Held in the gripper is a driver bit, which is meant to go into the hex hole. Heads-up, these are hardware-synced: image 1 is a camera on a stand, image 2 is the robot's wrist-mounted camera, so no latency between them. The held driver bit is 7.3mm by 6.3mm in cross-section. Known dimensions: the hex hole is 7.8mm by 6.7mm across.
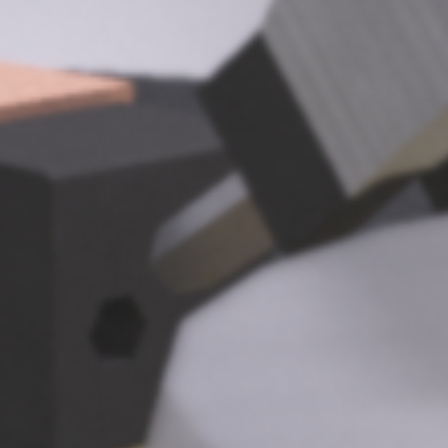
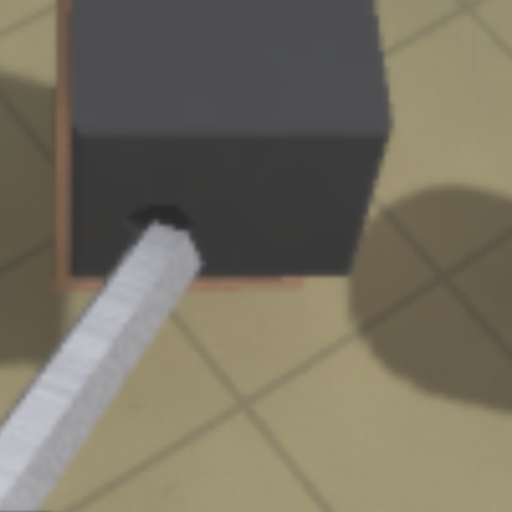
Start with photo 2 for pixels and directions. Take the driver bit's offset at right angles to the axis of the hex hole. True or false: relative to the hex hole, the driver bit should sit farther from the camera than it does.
True
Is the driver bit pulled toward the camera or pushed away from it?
pulled
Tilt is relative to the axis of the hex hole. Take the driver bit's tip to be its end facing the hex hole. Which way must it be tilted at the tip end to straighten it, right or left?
left
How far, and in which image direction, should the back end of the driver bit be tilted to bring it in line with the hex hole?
22° to the right
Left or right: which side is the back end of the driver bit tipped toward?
Left
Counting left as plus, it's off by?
-1.0 mm
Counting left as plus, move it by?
1.0 mm
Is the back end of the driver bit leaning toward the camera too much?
Yes
